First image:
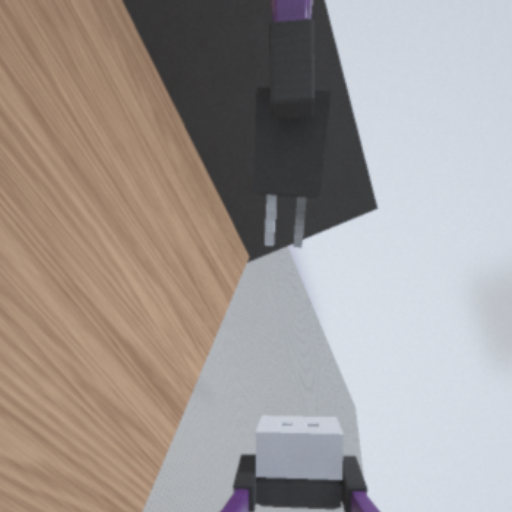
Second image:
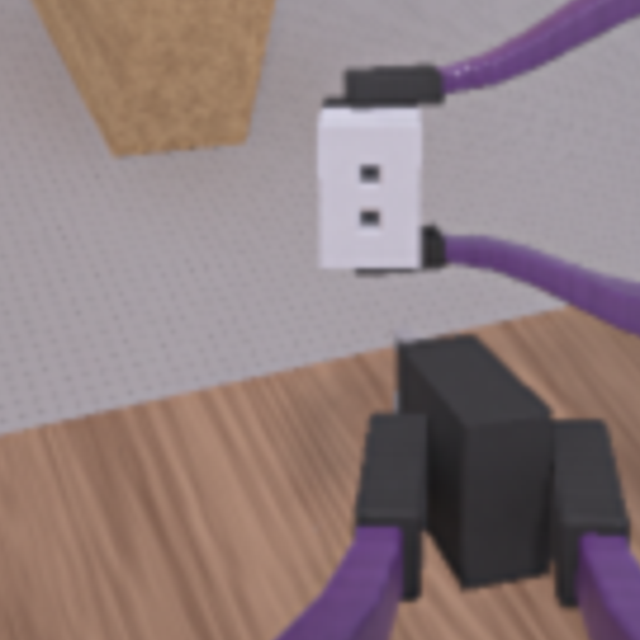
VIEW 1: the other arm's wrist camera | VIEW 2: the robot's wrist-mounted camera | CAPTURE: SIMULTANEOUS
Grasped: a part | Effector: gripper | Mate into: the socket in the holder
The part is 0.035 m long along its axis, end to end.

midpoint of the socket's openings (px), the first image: (299, 424)
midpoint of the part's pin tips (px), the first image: (283, 246)
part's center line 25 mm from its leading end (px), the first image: (290, 141)
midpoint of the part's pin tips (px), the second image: (401, 367)
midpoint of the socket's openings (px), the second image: (369, 198)
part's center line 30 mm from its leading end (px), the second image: (490, 479)
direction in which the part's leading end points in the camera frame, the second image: [-0.29, -0.15, 0.94]
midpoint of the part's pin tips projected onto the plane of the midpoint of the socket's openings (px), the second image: (395, 225)
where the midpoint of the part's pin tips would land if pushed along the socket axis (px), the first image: (282, 428)

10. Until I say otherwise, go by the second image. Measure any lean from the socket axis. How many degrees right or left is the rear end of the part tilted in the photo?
15.6° right.

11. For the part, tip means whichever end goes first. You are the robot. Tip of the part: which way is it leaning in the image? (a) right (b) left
b

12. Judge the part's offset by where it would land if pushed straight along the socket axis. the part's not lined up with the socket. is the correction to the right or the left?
to the left

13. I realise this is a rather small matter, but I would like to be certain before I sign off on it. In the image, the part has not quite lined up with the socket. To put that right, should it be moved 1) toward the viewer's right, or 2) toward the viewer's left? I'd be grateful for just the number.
2

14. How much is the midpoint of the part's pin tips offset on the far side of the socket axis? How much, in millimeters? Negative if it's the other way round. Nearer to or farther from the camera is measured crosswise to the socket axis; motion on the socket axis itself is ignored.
4.9

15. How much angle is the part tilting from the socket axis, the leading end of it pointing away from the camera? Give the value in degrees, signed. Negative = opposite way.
4.6

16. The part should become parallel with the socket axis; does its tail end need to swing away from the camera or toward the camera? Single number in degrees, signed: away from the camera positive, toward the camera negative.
4.6

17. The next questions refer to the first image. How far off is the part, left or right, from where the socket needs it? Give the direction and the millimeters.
4.9 mm left

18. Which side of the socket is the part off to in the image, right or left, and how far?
Left, 4.9 mm

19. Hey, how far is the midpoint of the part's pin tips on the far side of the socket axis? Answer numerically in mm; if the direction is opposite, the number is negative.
-4.2
